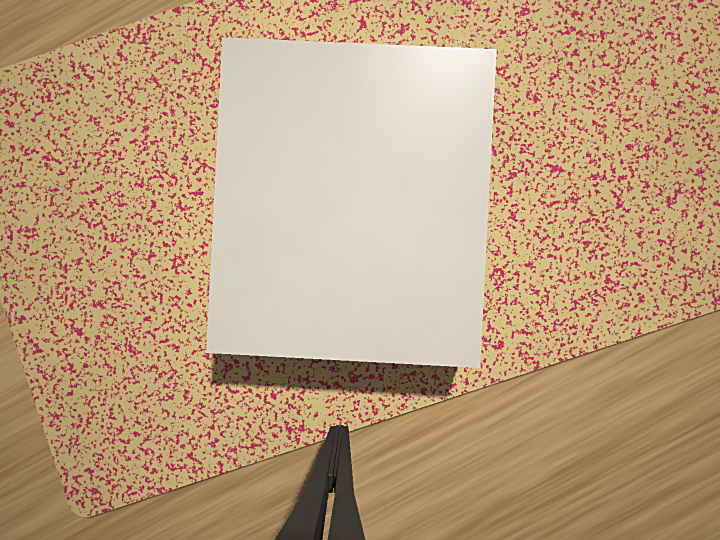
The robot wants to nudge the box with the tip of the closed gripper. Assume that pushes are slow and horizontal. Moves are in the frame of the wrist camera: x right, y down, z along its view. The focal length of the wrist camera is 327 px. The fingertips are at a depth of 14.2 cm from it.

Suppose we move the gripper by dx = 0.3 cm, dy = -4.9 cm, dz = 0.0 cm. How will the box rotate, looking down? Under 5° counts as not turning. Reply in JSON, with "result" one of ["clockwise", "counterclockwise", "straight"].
{"result": "straight"}
